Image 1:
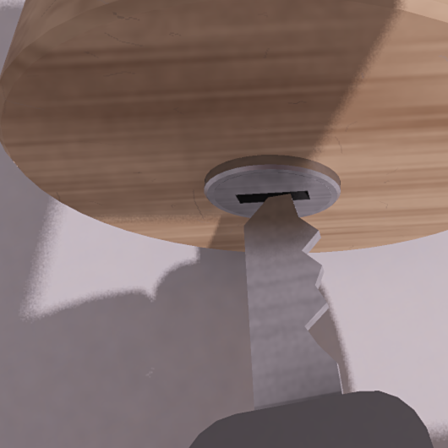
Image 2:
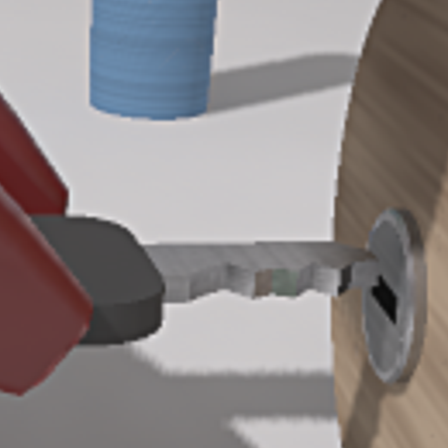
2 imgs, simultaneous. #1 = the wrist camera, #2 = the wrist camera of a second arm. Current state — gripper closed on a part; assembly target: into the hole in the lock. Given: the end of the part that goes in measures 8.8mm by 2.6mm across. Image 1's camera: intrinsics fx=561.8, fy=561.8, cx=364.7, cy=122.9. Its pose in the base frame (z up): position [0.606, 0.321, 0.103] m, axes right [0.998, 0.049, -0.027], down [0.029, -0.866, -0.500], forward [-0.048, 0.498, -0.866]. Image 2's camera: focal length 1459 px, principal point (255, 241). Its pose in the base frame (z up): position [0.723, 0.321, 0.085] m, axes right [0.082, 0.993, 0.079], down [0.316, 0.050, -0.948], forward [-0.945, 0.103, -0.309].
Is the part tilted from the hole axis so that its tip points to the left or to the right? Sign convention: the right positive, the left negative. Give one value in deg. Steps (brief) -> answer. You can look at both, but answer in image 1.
Tip at (281, 199)
20 mm back along its center line: (298, 379)
If it were straight, that would be at (276, 382)
The difference has a component of 22.1 px to the right
At about 9.86 px/mm, that's 22.1 / 9.86 = 2.2 mm
Its rear end leans asin(2.2 / 20) = 6° that way, so its tip points to the left
Answer: -6
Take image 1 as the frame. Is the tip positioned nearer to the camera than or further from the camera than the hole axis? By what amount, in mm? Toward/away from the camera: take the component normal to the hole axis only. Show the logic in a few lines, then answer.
Image 1: tip at (281, 199), hole at (273, 196)
Image 2: tip at (373, 267), hole at (384, 295)
Let g be the gap along the axis, d the offset away from image 1's camera, and s the offset to the right in image 1
s ≈ 1.0 mm
In image 1 it looks 0.4 mm out along the axis: 0.92 g + 0.39 d = 0.4
In image 2 it looks -2.6 mm across the axis (down is positive): 0.86 d + 0.51 s = -2.6
Solving: g = 2.0 mm, d = -3.6 mm
Answer: Nearer, 3.6 mm
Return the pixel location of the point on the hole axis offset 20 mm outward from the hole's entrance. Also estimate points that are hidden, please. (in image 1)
(267, 367)
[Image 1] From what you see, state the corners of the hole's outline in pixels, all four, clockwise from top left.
(234, 194), (307, 190), (310, 199), (240, 203)
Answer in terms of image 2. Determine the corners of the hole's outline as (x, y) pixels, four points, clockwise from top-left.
(374, 265), (398, 298), (395, 327), (371, 293)
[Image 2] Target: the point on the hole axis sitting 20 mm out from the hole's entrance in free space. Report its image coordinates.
(181, 293)
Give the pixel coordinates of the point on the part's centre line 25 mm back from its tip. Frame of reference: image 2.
(116, 274)
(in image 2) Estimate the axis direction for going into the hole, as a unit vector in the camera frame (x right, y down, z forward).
[0.98, 0.02, 0.20]
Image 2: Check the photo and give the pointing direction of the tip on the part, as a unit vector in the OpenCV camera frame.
[0.95, -0.02, 0.30]
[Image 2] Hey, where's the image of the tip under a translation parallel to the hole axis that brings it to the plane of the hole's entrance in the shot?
(392, 268)
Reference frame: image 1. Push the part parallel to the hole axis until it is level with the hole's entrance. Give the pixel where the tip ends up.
(281, 185)
